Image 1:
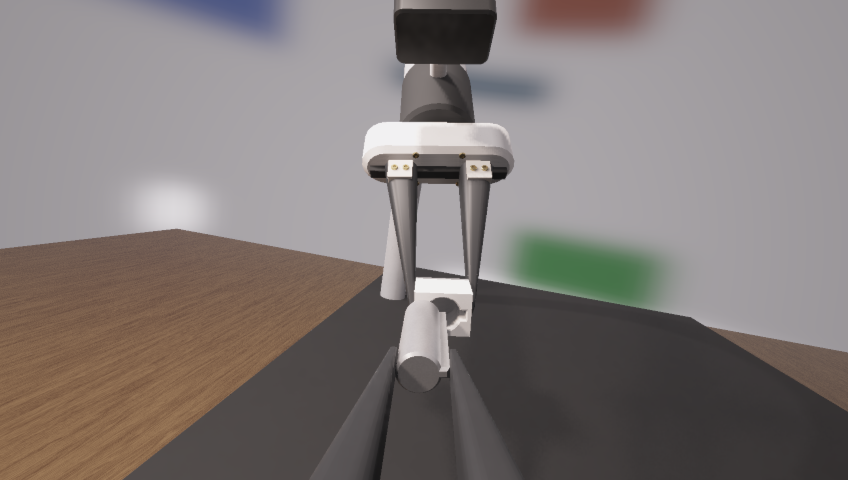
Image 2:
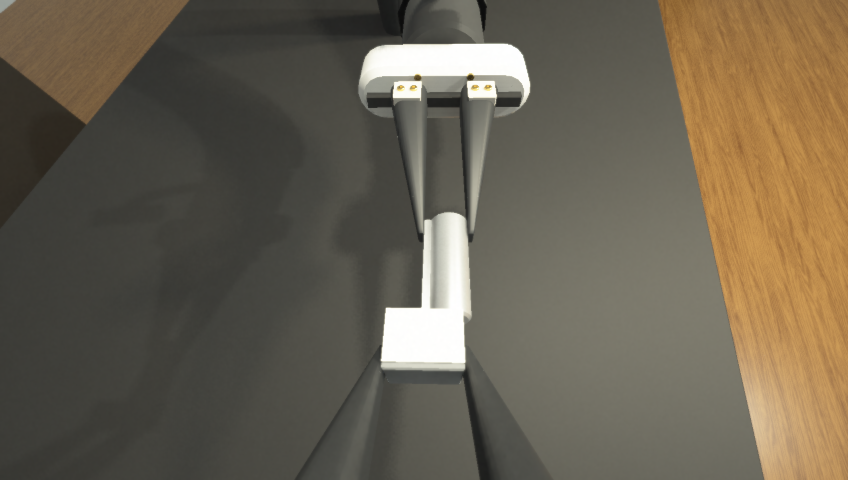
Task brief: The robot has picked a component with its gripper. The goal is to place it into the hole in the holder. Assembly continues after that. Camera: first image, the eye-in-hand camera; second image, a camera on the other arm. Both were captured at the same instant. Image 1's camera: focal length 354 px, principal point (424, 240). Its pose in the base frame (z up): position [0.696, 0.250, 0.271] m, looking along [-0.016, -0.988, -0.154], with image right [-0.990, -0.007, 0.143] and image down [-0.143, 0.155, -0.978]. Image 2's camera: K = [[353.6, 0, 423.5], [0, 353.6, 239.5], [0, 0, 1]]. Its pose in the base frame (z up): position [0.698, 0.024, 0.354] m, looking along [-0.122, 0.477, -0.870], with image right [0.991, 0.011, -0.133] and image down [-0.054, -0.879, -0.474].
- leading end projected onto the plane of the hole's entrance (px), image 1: (422, 315)
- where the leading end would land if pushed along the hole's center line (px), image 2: (449, 320)
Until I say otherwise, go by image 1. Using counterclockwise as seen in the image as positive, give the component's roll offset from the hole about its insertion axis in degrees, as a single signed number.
3
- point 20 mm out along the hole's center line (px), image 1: (443, 333)
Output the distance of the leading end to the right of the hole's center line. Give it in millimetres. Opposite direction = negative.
-10.9
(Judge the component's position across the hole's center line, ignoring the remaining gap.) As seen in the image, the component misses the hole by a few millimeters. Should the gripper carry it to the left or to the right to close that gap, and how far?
To the right, 10.9 mm
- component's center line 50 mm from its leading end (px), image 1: (418, 369)
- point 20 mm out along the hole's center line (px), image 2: (425, 279)
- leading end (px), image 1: (422, 315)
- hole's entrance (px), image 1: (442, 314)
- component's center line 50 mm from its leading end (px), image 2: (448, 227)
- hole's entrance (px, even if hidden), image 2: (424, 319)
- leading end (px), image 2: (449, 320)
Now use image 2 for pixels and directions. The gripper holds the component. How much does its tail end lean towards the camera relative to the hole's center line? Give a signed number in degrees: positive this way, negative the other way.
0
